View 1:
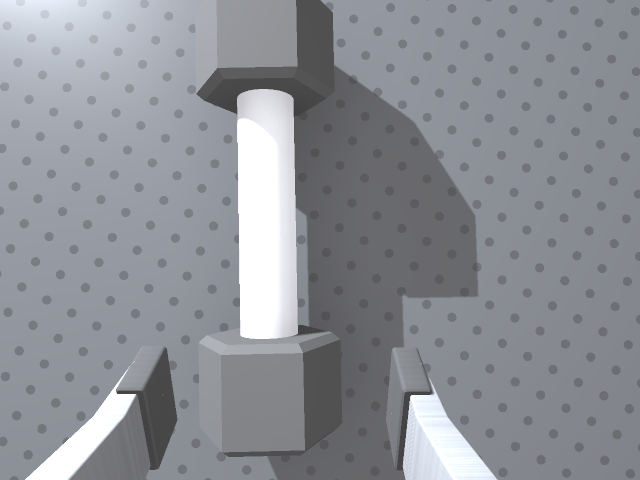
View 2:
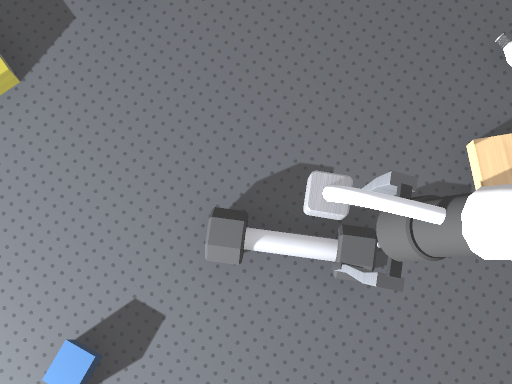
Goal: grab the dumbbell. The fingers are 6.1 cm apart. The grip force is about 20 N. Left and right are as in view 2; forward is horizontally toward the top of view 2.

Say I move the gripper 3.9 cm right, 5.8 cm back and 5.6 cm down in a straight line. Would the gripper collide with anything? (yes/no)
yes
